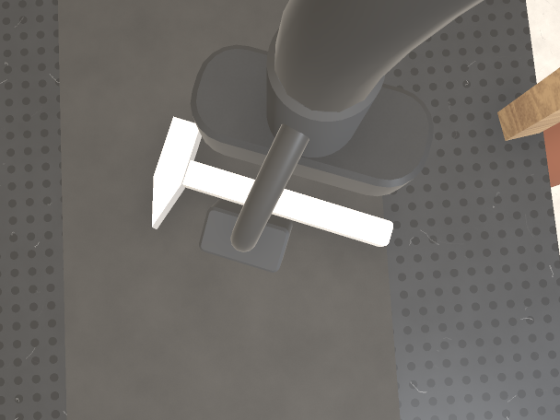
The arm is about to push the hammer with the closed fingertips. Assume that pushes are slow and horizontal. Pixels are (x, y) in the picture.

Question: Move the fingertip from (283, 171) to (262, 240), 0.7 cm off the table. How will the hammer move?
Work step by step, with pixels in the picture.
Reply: In the picture, it goes mostly down.
The center of mass is at (187, 169).
The push's line passes right of the center of mass.
Pushing down, right of the center of mass, turns it clockwise.
Answer: It slides, and turns clockwise by about 35° (seen from above).
